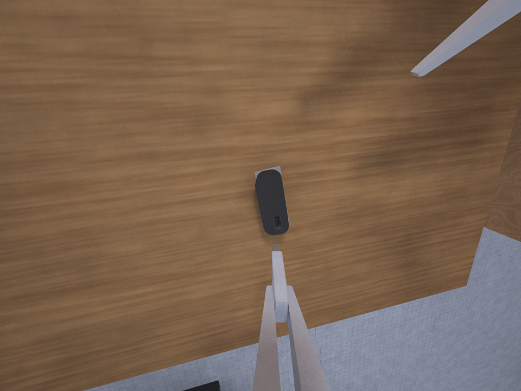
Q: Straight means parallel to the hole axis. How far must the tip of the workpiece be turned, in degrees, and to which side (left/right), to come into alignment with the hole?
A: 3 degrees, right
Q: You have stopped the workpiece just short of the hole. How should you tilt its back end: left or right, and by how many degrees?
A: Left, 3°
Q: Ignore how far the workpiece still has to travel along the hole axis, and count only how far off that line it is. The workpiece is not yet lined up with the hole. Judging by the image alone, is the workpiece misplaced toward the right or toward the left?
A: Toward the left
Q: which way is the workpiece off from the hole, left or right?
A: left
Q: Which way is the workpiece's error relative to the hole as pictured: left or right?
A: Left
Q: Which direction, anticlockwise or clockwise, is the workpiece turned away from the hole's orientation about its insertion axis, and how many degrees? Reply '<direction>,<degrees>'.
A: clockwise,11
